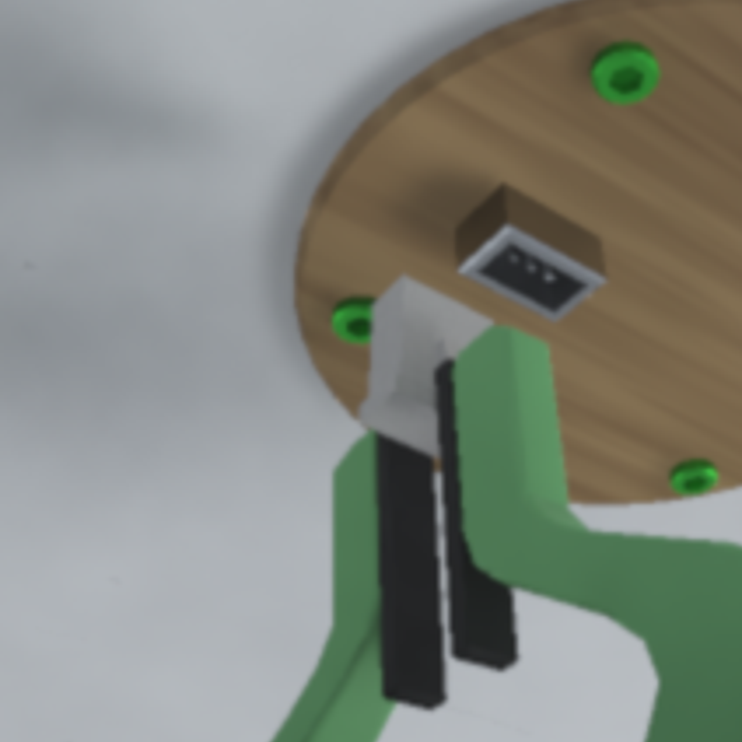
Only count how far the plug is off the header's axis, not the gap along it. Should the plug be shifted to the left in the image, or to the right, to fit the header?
It should be shifted to the right.

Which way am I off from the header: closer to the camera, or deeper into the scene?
Closer to the camera.

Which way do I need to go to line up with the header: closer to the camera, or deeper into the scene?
Deeper into the scene.
